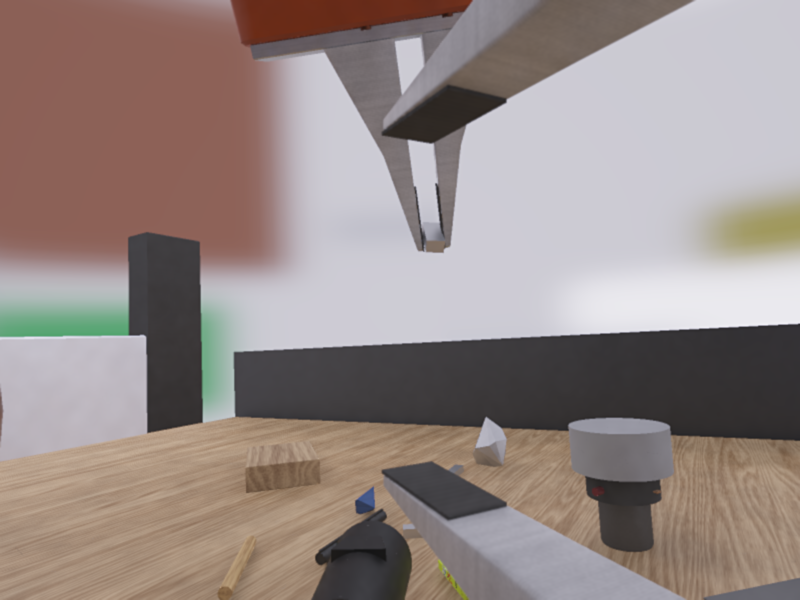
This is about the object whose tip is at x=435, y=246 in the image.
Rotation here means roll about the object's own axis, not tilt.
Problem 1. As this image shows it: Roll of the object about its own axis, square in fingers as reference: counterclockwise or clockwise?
clockwise
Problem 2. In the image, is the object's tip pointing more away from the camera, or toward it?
toward
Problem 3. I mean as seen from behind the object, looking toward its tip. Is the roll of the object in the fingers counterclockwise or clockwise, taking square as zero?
counterclockwise
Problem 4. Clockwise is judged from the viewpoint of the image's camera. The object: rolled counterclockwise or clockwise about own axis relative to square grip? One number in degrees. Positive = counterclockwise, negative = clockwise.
-11
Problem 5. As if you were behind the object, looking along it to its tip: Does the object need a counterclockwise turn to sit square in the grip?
no
